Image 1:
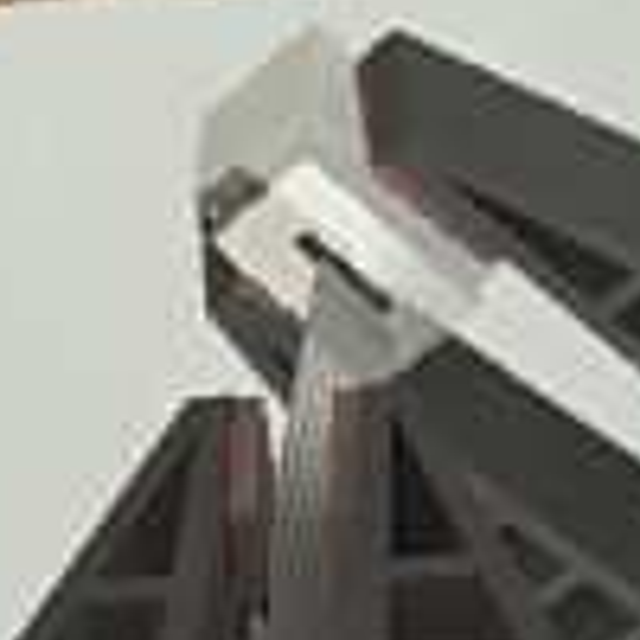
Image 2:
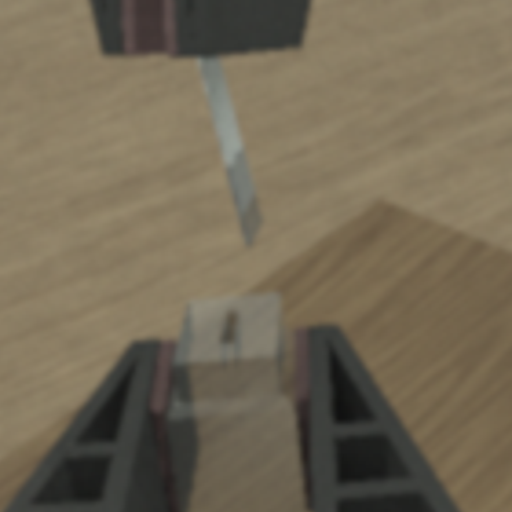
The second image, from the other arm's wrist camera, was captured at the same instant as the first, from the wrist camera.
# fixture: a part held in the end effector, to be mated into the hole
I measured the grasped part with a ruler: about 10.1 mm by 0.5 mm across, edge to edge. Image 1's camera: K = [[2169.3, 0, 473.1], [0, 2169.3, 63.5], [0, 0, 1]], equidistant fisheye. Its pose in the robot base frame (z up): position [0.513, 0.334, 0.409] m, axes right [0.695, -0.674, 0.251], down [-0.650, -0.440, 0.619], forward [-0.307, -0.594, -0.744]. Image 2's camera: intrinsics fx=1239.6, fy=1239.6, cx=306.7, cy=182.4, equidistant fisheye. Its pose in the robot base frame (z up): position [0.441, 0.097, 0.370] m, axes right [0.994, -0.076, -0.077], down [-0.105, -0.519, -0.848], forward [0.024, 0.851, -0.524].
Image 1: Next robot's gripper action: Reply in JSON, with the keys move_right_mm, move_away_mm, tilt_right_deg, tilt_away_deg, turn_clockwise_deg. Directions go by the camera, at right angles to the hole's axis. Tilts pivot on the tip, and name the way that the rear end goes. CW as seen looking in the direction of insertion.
{"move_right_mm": -1.1, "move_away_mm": 4.9, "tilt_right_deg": 6, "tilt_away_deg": -6, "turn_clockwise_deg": -7}
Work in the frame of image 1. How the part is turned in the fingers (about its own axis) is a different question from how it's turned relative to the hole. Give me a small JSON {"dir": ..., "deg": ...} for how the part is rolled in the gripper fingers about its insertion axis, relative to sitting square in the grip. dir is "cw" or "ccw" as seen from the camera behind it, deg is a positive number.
{"dir": "ccw", "deg": 32}
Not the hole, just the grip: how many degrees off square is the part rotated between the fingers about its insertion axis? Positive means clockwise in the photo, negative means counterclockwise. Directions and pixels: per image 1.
-32°
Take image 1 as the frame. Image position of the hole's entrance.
(345, 275)
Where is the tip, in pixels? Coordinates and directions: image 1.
(357, 296)
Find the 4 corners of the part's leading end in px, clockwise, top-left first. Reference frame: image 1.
(317, 258), (322, 255), (397, 333), (392, 336)
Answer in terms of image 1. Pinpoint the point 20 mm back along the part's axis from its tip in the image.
(330, 461)
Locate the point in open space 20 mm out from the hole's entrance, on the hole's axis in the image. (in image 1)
(343, 409)
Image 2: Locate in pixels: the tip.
(255, 234)
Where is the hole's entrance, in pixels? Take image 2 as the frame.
(229, 326)
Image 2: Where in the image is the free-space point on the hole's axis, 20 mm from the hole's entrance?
(210, 170)
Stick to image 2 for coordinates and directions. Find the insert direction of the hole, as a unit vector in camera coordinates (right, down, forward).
[0.10, 0.96, 0.25]
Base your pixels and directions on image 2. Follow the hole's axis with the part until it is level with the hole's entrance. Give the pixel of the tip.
(264, 315)
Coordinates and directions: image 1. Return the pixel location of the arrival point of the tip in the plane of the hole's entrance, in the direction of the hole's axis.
(358, 228)
